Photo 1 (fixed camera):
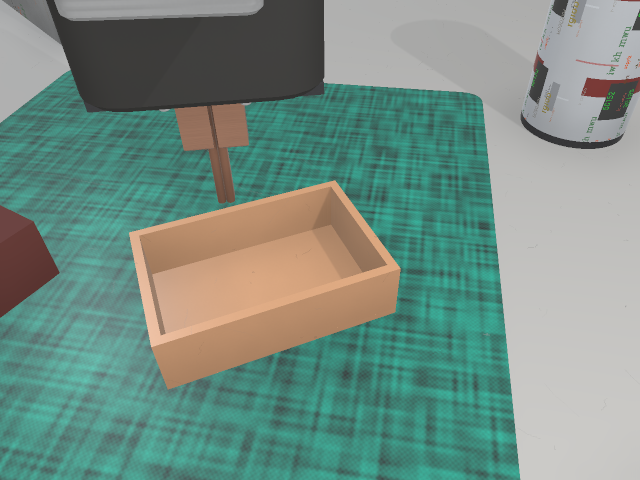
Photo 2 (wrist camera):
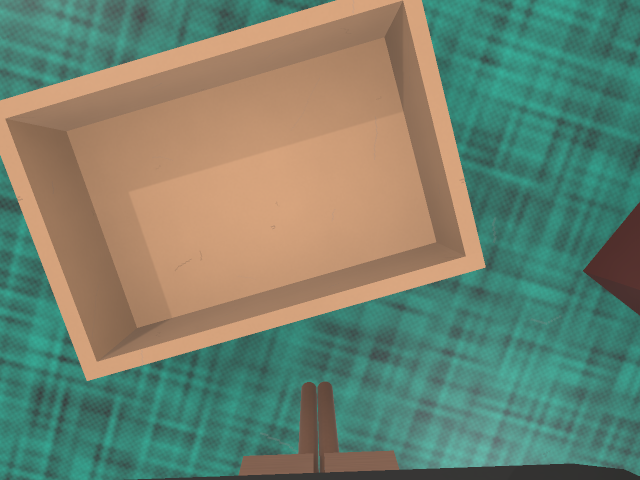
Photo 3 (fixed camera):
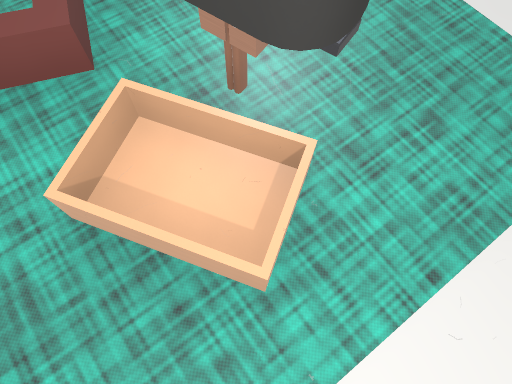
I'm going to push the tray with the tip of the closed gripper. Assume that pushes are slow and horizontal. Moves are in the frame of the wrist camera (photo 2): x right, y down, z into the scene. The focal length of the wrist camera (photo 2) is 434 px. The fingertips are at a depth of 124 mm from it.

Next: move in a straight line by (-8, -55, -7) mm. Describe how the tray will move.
It slides, and turns counterclockwise by about 10° (seen from above).
